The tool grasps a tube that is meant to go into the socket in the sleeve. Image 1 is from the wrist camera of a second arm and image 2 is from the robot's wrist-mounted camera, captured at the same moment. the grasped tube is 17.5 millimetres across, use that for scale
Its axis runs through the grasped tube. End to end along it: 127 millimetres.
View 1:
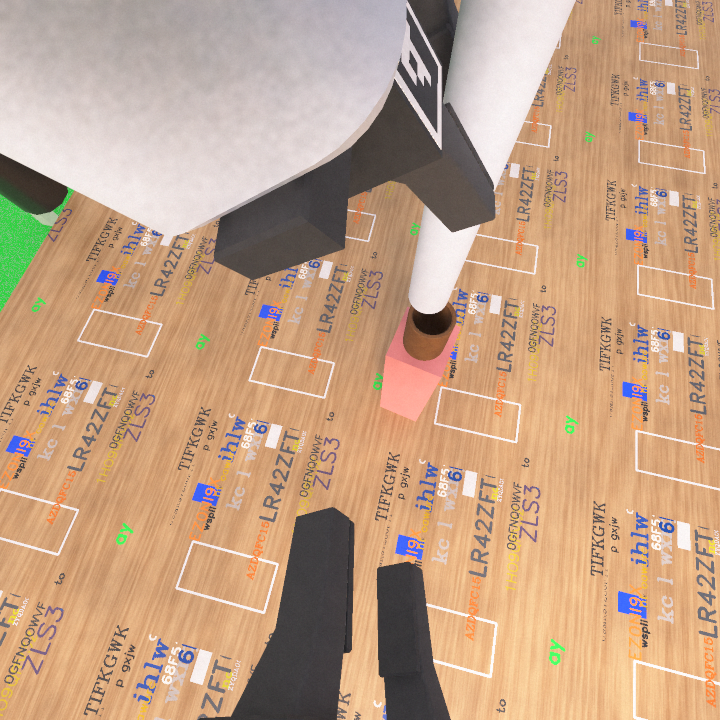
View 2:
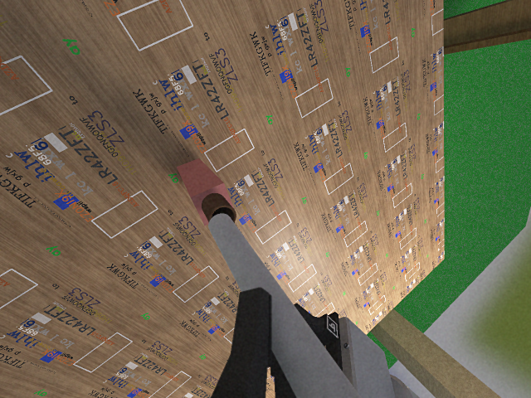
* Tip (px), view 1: [428, 295]
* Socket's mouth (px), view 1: [432, 316]
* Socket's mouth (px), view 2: [223, 218]

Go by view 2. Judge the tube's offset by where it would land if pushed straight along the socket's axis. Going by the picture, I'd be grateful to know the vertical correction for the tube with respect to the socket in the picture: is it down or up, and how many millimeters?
Down, 1 mm
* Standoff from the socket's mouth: 11 mm
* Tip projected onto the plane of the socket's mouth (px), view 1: [425, 307]

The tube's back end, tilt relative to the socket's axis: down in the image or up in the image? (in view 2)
Down

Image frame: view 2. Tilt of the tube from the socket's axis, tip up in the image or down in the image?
Up
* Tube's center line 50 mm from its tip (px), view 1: [448, 229]

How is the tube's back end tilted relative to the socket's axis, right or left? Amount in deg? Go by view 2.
Right, 2°

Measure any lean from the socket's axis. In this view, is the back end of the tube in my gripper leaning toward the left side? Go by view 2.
No
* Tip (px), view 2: [220, 223]
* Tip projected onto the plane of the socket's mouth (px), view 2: [216, 217]
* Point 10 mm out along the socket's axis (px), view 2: [226, 223]
